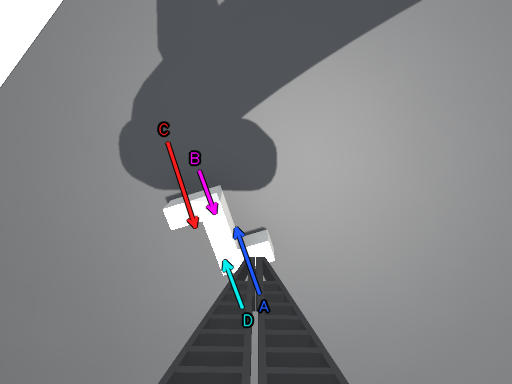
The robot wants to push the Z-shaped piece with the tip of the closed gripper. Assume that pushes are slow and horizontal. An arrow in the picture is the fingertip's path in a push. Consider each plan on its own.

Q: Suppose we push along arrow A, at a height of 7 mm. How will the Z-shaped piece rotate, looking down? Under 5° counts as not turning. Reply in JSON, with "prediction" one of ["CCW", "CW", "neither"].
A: {"prediction": "CCW"}

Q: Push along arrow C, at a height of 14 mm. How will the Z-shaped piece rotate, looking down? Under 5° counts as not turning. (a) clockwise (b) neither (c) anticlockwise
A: c

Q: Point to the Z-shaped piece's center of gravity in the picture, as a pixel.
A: (221, 229)
